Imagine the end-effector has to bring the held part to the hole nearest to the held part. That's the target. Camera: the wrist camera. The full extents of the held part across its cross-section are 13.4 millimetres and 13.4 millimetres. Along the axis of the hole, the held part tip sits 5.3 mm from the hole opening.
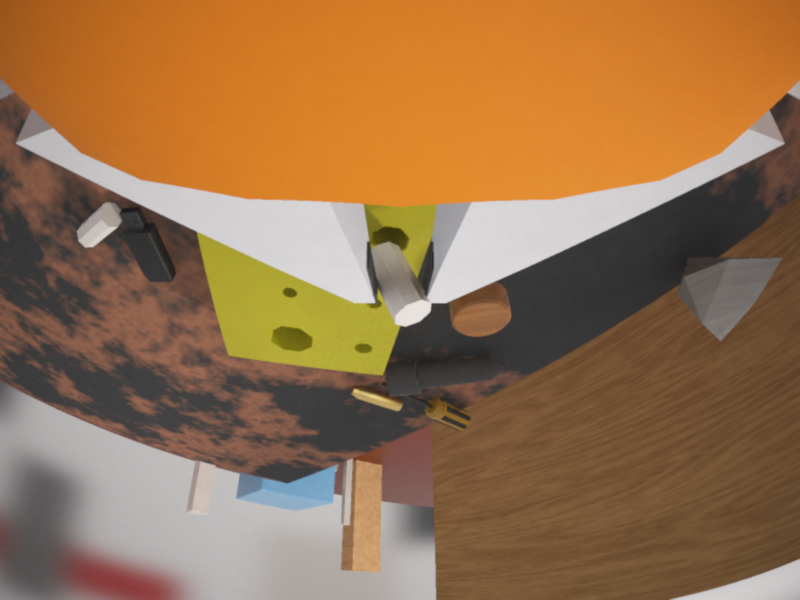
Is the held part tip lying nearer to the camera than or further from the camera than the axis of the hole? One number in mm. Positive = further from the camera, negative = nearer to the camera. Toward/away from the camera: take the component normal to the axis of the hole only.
2.8

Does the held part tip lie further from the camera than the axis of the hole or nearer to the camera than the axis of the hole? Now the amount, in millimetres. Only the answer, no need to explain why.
2.8 mm further

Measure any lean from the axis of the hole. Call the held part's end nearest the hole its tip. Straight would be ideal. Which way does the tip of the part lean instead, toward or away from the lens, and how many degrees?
Toward the lens, 3°

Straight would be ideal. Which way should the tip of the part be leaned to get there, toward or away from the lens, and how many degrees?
Away from the lens, 3°

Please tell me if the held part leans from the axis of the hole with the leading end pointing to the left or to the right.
Left

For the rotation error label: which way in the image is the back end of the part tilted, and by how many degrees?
Right, 23°

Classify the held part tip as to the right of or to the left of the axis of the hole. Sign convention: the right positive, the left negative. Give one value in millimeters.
-2.6
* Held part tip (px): (382, 255)
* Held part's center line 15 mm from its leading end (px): (397, 283)
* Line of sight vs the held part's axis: 51 deg
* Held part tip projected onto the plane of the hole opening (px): (383, 246)
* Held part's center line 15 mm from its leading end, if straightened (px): (381, 284)
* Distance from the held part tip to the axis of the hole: 3.8 mm
